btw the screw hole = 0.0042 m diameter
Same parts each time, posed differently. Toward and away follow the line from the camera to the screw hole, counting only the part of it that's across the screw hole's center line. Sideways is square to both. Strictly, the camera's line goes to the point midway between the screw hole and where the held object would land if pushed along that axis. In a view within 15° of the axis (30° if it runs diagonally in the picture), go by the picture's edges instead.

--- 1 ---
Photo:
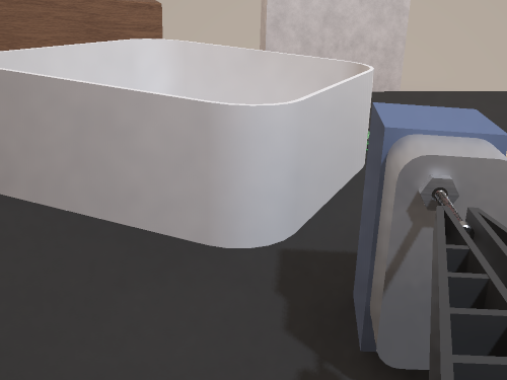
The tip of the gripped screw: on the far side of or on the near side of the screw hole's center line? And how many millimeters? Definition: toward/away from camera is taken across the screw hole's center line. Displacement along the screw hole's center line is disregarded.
0 mm
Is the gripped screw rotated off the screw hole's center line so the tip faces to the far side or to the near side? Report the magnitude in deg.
0°
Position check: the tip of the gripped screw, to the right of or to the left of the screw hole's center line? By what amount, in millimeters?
0 mm
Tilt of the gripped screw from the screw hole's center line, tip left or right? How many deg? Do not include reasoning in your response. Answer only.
0°
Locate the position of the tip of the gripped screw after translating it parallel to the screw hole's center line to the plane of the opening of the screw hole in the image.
(439, 194)
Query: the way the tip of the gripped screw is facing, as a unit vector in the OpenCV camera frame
[-0.04, -0.33, 0.94]

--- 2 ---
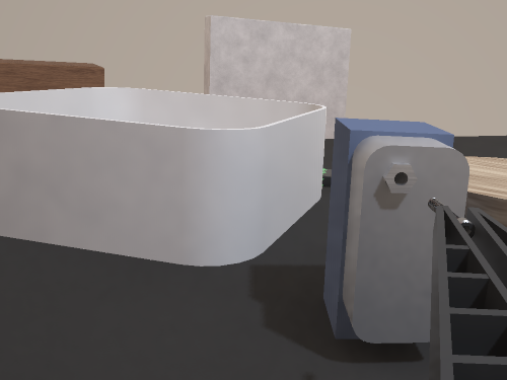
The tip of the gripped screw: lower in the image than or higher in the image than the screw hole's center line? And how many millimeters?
0 mm
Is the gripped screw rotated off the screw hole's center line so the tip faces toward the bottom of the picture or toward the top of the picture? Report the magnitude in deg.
down, 1°
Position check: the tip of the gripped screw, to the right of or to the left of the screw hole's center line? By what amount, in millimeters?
right, 1 mm
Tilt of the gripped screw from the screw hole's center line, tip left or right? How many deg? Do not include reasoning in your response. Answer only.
right, 2°
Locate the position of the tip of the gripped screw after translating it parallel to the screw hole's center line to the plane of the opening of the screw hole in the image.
(405, 179)
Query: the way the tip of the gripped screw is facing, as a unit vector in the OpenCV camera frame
[-0.11, -0.20, 0.97]

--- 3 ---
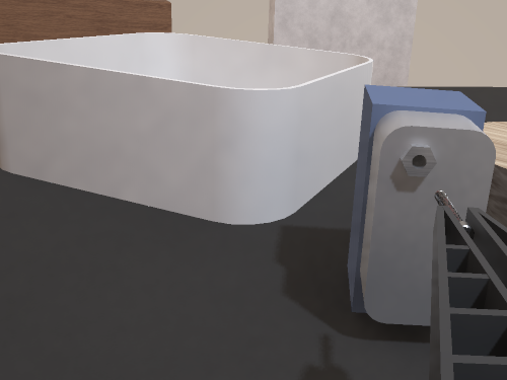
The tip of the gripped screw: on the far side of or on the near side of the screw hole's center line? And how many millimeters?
far side, 4 mm
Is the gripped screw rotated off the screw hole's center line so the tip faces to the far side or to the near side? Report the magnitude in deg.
0°
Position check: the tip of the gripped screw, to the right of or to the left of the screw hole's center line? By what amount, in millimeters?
right, 1 mm
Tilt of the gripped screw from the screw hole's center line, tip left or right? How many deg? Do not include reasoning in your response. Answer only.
left, 1°
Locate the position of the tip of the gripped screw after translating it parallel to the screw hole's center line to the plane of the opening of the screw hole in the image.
(426, 171)
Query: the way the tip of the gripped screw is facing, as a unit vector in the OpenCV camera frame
[-0.04, -0.33, 0.94]

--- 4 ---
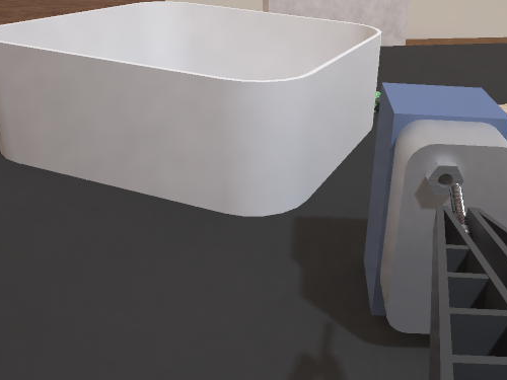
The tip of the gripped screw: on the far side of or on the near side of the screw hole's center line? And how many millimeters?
near side, 3 mm
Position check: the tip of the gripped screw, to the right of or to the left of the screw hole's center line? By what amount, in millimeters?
right, 1 mm
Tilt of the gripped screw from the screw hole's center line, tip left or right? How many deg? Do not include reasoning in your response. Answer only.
right, 9°
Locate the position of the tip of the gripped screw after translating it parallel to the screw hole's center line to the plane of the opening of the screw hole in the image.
(445, 169)
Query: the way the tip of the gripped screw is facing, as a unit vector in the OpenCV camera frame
[0.14, -0.44, 0.89]

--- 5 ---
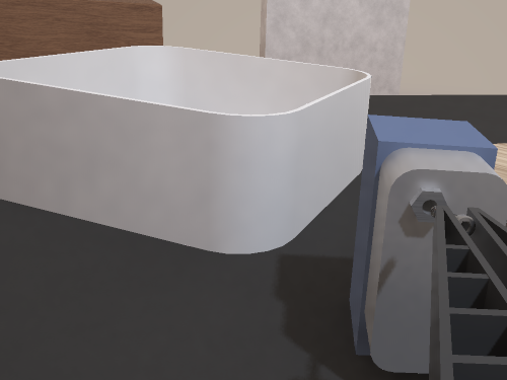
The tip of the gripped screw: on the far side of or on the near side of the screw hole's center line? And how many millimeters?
near side, 1 mm
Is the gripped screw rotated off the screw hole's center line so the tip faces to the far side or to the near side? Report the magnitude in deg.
far side, 12°
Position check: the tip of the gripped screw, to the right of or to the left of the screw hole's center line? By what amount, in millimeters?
right, 1 mm
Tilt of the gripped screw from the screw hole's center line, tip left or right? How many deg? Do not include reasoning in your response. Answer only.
left, 10°
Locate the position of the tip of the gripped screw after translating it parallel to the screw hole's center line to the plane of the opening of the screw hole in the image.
(430, 202)
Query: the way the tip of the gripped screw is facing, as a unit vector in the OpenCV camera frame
[-0.09, -0.07, 0.99]

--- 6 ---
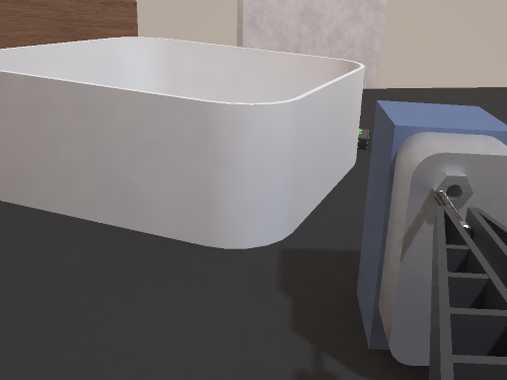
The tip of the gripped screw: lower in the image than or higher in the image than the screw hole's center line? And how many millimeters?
0 mm
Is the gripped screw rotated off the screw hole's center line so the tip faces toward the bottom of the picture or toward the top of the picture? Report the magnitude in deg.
0°
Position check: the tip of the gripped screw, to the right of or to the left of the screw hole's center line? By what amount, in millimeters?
left, 4 mm
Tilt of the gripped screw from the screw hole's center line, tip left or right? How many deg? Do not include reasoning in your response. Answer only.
right, 3°
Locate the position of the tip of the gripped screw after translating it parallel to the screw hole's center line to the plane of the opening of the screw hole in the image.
(439, 193)
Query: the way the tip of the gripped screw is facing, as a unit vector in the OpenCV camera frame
[-0.04, -0.33, 0.94]

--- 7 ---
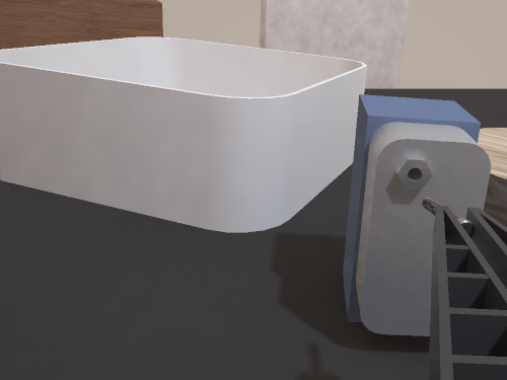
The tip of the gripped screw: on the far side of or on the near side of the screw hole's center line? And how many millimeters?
far side, 1 mm
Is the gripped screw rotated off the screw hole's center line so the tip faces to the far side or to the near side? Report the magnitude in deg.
far side, 2°
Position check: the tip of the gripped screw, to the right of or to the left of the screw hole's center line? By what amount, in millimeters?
left, 1 mm
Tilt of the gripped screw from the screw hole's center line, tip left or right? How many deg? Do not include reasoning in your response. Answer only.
left, 11°
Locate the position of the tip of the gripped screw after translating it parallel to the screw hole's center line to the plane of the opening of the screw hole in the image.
(414, 178)
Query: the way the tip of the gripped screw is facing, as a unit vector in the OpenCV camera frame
[-0.19, -0.21, 0.96]

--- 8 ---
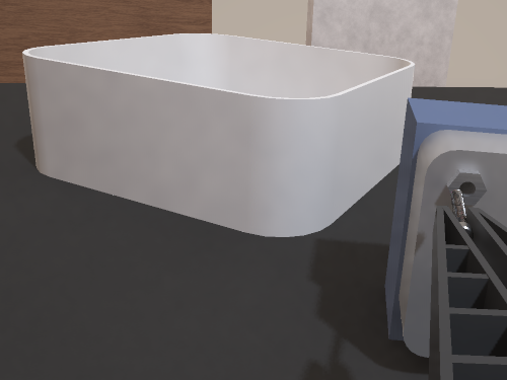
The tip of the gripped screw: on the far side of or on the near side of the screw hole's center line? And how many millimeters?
near side, 2 mm
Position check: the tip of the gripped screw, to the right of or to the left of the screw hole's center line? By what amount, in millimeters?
left, 3 mm
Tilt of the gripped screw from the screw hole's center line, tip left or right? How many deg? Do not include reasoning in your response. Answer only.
right, 6°
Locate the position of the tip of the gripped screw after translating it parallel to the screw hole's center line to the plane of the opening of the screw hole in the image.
(454, 188)
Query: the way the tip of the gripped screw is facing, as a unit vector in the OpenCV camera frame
[0.15, -0.35, 0.92]
